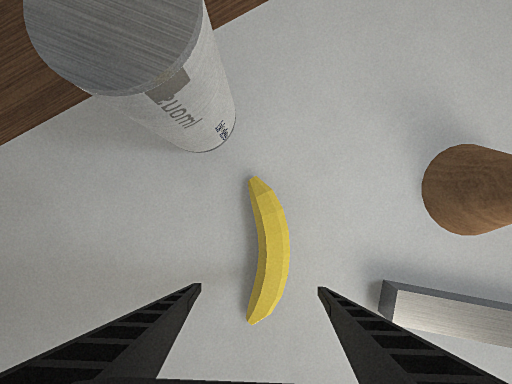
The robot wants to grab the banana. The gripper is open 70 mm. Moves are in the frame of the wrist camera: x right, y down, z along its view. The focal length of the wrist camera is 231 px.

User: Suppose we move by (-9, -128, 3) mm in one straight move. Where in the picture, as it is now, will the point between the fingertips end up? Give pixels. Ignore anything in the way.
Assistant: (243, 78)

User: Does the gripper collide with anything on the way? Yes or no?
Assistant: Yes
